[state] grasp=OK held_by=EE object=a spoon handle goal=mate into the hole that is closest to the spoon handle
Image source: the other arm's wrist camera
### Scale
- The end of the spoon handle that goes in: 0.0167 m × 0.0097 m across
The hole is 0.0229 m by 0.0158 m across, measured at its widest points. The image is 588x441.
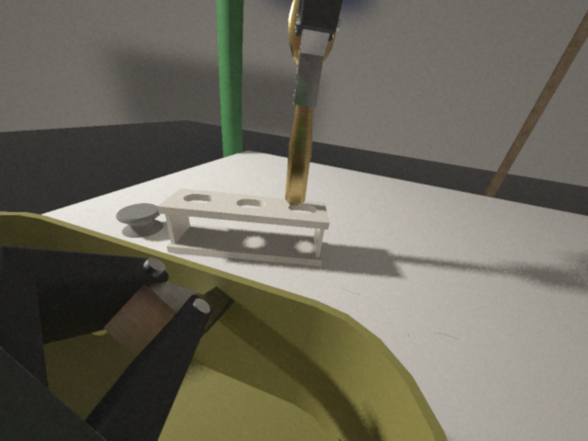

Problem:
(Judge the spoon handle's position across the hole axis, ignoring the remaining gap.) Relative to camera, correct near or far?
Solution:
Near
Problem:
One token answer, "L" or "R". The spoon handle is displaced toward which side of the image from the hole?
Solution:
L
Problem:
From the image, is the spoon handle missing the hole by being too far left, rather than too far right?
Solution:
Yes
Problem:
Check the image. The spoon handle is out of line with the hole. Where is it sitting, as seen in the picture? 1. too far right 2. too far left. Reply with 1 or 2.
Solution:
2
